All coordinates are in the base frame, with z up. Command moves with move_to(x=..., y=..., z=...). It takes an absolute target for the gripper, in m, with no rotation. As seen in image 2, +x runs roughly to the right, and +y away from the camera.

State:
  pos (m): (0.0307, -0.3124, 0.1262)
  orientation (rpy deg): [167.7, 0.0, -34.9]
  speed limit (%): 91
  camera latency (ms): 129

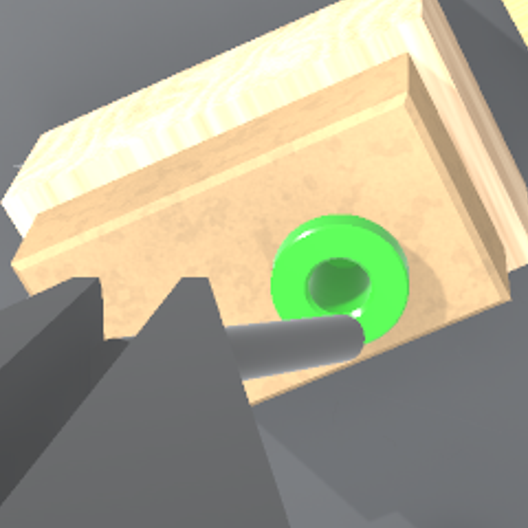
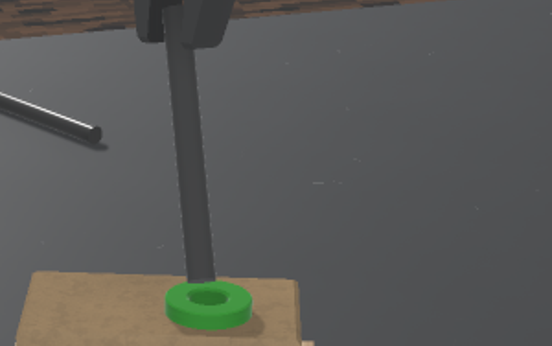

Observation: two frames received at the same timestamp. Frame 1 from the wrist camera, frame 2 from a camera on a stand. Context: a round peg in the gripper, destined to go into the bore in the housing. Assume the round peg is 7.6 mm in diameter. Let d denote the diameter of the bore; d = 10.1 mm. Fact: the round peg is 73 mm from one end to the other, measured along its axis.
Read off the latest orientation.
[167.7, 0.0, -34.9]
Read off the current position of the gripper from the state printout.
(0.0307, -0.3124, 0.1262)
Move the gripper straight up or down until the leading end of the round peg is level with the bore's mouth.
move_to(x=0.0307, y=-0.3124, z=0.1197)
